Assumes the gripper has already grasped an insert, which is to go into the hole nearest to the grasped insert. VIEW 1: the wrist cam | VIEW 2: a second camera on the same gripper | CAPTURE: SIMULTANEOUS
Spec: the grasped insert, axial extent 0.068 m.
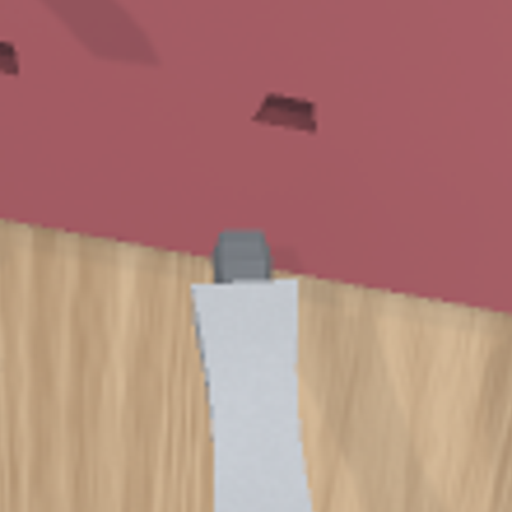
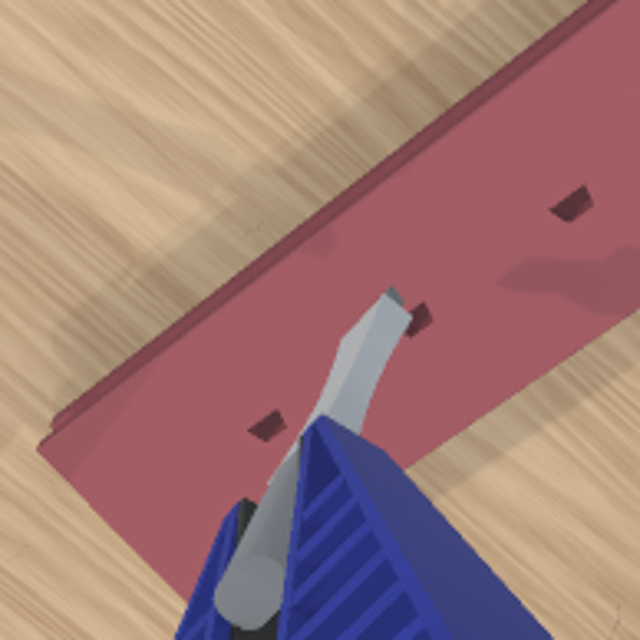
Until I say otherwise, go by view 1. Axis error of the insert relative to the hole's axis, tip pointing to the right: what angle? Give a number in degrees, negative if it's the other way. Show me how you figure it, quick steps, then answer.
Tip at [241, 240]
30 mm back along its center line: [258, 470]
If it were straight, that would be at [221, 443]
The difference has a component of 39.8 px to the right
At about 10.83 px/mm, that's 39.8 / 10.83 = 3.7 mm
Its rear end leans asin(3.7 / 30) = 7° that way, so its tip points to the left
Answer: -7
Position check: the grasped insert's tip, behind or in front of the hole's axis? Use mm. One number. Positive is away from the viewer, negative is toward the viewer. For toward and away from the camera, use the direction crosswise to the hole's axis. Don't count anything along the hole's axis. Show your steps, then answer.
View 1: tip at [241, 240], hole at [287, 112]
View 2: tip at [388, 303], hole at [415, 321]
Let g be the gap along the axis, d the offset away from view 1's camera, and s the offset to the right in view 1
s ≈ -3.9 mm
In view 1 it looks 13.9 mm out along the axis: 0.56 g + 0.83 d + 0.02 s = 13.9
In view 2 it looks -2.6 mm out along the axis: 0.45 g - 0.59 d + 0.67 s = -2.6
Solving: g = 11.7 mm, d = 8.9 mm
Answer: 8.9
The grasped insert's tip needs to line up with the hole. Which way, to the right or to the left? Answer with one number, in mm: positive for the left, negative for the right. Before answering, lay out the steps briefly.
Tip at [241, 240], hole at [287, 112]
Gap along the axis ≈ 11.6 mm
Pushed straight in, it lands at [247, 176]
Its miss has a component of 34.9 px to the left
Scale that way ≈ 9.04 px/mm
Offset = 34.9 / 9.04 = 3.9 mm
Answer: -3.9
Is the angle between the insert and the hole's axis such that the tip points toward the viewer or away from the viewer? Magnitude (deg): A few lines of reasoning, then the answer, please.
Tip at [241, 240]
30 mm back along its center line: [258, 470]
If it were straight, that would be at [221, 443]
The difference has a component of 27.8 px away from the viewer
At about 7.78 px/mm, that's 27.8 / 7.78 = 3.6 mm
Its rear end leans asin(3.6 / 30) = 7° that way, so its tip points toward the viewer
Answer: 7° toward
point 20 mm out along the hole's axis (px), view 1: [280, 224]
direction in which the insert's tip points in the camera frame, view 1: [-0.07, -0.65, 0.76]
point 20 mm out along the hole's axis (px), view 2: [413, 382]
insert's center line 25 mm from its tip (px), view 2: [350, 384]
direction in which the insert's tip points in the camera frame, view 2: [0.27, -0.29, 0.92]
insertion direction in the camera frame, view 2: [0.10, -0.28, 0.95]
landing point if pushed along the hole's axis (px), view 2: [390, 271]
